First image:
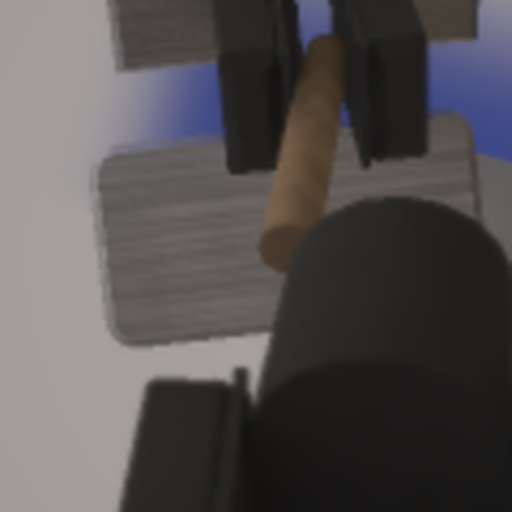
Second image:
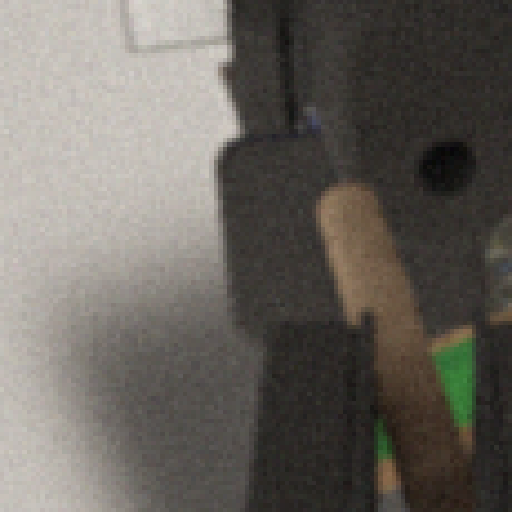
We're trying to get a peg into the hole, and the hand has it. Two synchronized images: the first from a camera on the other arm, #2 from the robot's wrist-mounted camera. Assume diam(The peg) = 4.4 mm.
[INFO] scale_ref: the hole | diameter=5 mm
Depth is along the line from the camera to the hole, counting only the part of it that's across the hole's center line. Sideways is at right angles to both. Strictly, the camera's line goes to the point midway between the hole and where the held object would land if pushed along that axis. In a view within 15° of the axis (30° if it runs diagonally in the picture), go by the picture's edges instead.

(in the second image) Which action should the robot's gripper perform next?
Tilt the peg's rear end 2° right, pivoting on its tip. Shift the peg 8.1 mm right and 3.9 mm farther from the camera. Then guide it straight in.
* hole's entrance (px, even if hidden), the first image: x=403, y=284
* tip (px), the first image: x=288, y=249
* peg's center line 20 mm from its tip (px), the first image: x=315, y=116
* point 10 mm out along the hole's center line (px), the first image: x=413, y=210
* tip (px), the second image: x=348, y=208
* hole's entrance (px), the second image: x=448, y=168
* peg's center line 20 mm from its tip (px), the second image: x=404, y=380
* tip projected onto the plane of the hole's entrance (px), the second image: x=334, y=174
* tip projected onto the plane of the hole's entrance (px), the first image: x=277, y=290
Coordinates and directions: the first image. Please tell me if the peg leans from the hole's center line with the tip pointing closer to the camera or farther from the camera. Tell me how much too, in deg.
2° farther
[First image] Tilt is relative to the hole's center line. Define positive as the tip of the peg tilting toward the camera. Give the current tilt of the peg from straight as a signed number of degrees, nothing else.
-2
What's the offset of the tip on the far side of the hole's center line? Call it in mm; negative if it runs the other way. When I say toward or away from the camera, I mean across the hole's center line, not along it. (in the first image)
+2.6
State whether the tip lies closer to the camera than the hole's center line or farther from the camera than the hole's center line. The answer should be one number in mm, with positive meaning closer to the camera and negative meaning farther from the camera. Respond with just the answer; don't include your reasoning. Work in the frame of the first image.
-2.6
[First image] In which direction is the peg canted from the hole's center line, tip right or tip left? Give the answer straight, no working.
right
